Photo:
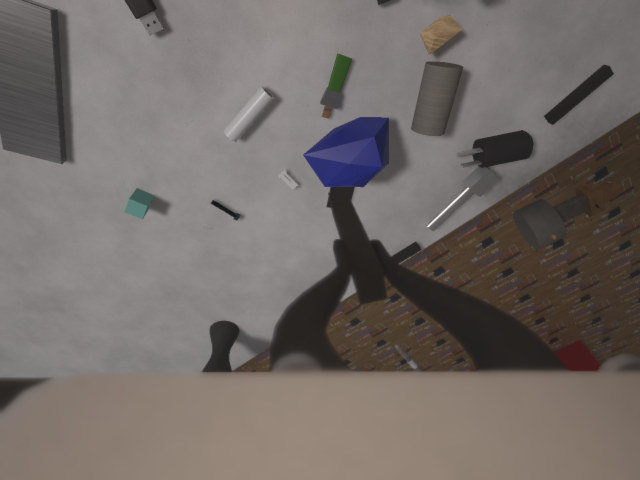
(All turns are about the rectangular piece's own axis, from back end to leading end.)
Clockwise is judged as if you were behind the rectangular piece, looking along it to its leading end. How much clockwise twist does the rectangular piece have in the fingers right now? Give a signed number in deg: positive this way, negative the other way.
-14

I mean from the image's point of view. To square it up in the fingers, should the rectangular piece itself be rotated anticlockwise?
No

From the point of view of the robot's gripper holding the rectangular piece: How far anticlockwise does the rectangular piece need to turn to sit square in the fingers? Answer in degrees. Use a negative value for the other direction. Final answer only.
-14
